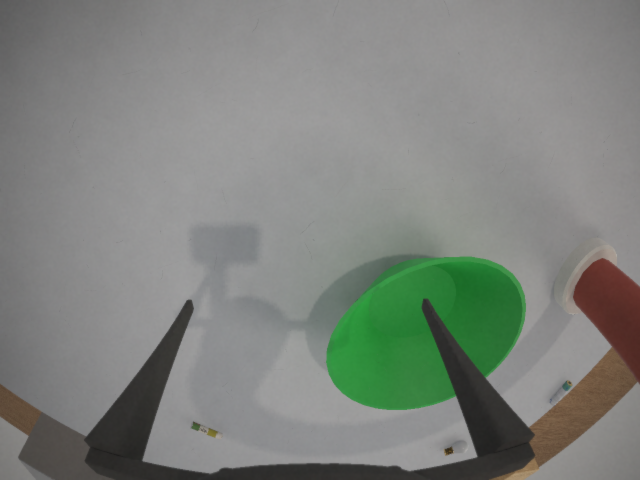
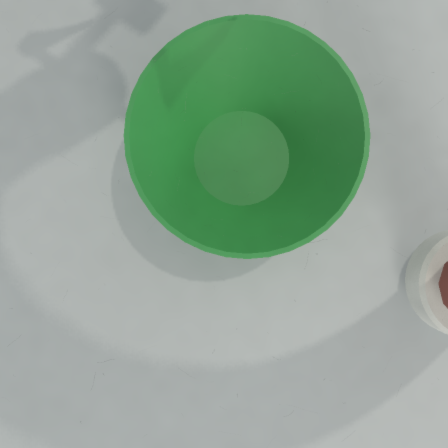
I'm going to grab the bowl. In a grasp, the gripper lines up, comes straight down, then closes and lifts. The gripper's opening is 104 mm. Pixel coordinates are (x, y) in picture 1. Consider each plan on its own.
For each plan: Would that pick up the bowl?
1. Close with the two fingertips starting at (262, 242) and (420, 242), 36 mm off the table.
No
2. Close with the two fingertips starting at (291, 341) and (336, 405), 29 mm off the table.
No
